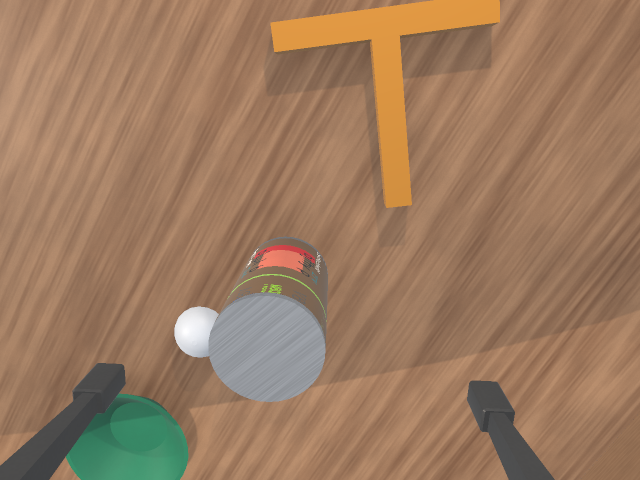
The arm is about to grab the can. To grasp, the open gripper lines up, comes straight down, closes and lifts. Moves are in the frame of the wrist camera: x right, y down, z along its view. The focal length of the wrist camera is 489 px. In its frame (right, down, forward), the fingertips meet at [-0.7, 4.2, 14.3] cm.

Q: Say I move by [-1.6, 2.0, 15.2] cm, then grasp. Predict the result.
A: It's held firmly, and lifts cleanly.

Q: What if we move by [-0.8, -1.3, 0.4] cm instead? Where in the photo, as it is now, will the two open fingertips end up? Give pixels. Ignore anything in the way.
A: [104, 327] and [436, 342]

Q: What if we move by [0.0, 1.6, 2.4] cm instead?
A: [153, 402] and [445, 416]

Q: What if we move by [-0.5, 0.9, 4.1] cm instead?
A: [154, 367] and [419, 380]

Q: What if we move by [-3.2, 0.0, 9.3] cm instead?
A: [134, 321] and [341, 331]

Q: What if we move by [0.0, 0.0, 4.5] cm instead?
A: [172, 342] and [433, 354]

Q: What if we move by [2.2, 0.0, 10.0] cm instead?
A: [250, 319] and [451, 328]

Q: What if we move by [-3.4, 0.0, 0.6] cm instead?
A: [21, 368] and [347, 384]
